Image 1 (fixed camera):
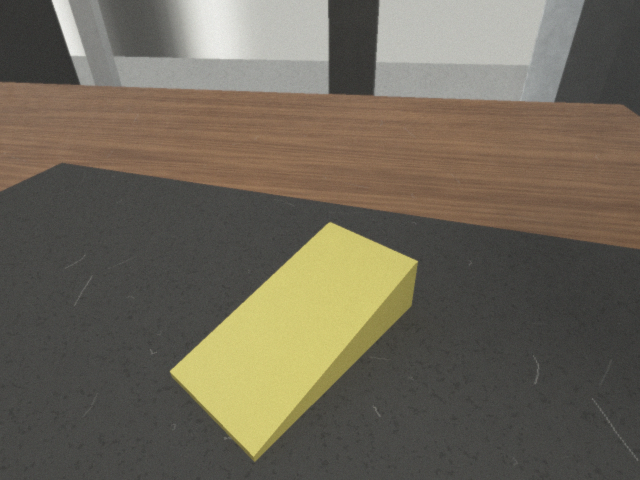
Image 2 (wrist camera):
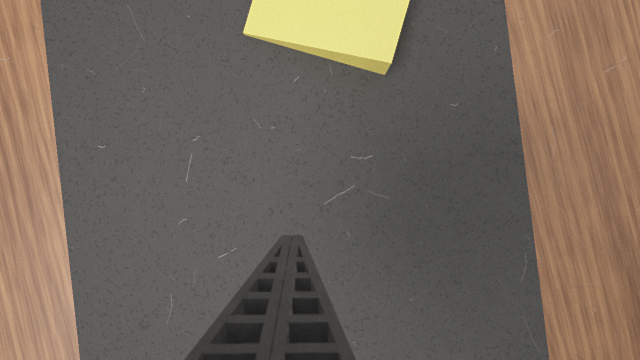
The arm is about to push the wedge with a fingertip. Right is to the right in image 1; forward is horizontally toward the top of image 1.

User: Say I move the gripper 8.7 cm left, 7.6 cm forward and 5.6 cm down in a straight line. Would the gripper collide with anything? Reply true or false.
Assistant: false
